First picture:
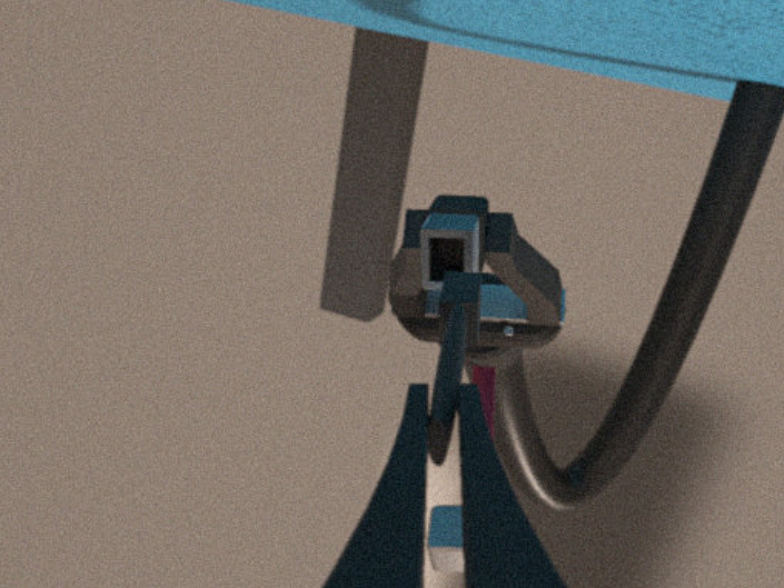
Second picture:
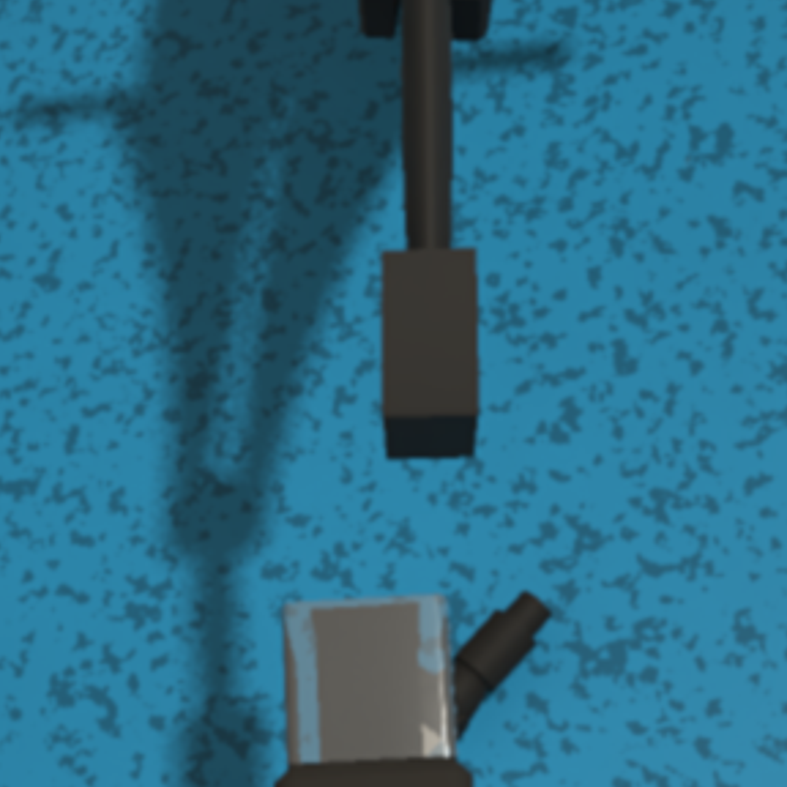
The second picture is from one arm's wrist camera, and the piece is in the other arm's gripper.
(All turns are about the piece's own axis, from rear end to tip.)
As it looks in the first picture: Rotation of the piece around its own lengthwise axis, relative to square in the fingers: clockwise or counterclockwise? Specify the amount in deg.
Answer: 1° counterclockwise

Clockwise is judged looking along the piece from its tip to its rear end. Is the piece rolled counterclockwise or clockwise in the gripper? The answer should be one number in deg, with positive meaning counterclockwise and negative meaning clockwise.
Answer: -1
